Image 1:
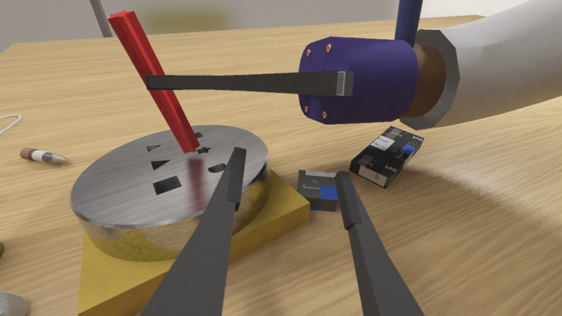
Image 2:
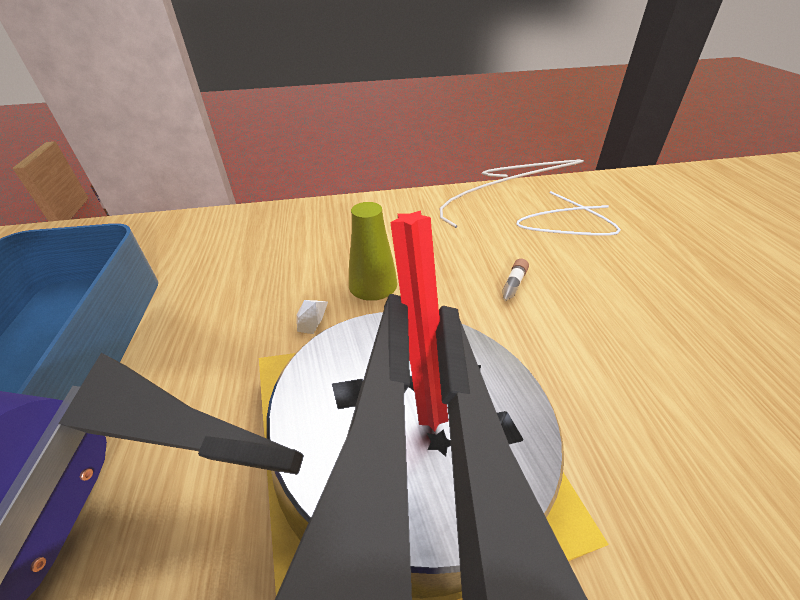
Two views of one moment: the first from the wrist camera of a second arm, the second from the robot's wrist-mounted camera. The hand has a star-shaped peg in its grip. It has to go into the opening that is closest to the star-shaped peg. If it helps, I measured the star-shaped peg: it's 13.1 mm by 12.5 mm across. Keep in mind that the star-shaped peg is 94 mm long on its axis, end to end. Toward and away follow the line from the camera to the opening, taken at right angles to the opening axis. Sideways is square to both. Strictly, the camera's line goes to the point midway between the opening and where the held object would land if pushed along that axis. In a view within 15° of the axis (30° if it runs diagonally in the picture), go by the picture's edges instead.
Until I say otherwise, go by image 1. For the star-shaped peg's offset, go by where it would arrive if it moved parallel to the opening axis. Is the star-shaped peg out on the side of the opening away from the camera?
No
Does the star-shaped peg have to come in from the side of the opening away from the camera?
No
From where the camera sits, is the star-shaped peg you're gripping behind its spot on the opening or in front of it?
In front
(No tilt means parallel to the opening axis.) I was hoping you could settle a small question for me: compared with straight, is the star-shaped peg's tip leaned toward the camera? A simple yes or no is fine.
No
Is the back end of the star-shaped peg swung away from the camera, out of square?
No
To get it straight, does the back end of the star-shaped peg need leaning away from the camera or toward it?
Away from the camera
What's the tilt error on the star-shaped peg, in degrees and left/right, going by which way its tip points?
10° right
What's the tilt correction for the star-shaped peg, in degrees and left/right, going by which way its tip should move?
10° left
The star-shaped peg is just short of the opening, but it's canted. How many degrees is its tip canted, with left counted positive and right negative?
-10°
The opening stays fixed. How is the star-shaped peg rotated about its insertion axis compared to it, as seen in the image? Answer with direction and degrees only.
clockwise 16 degrees
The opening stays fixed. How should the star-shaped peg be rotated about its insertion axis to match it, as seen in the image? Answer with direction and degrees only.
counterclockwise 16 degrees
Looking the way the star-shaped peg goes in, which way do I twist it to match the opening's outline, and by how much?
Counterclockwise, 16°
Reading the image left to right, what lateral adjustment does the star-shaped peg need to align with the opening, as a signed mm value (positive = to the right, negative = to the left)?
+8.2 mm
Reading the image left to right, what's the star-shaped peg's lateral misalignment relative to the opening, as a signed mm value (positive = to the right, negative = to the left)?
-8.2 mm
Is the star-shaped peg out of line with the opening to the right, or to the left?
left
